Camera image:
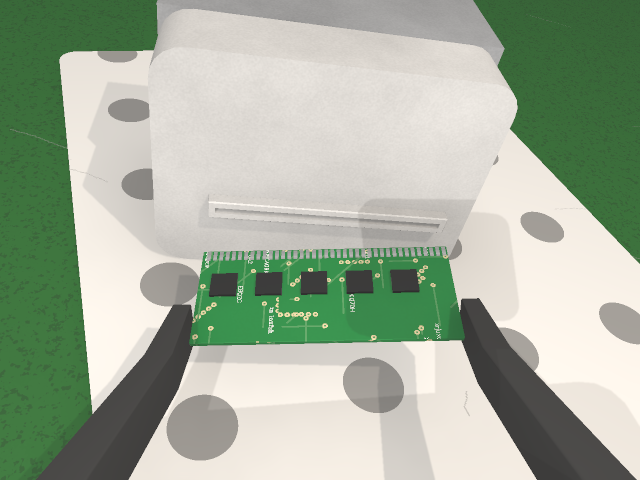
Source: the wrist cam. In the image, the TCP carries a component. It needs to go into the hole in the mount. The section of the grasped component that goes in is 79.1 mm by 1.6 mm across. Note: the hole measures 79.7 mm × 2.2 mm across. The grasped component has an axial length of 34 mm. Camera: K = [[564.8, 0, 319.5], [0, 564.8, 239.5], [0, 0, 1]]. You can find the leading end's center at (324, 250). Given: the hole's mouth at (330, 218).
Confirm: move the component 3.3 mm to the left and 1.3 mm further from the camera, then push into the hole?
No. That move goes the wrong way. Swing the component's tail end 4° to the right and 3° nearer to the camera, pivoting on its leading end. Turn it 11° clockwise, as seen from its tail end. Move the component 3.3 mm to the right and 1.3 mm further from the camera. Then slide it straight in.
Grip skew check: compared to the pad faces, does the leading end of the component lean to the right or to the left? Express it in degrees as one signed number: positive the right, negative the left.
0
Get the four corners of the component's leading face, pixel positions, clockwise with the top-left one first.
(209, 251), (440, 246), (439, 249), (210, 254)
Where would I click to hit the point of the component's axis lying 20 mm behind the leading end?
(325, 300)
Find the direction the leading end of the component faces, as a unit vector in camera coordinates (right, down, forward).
[-0.01, -0.75, 0.66]
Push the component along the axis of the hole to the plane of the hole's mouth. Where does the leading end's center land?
(320, 217)
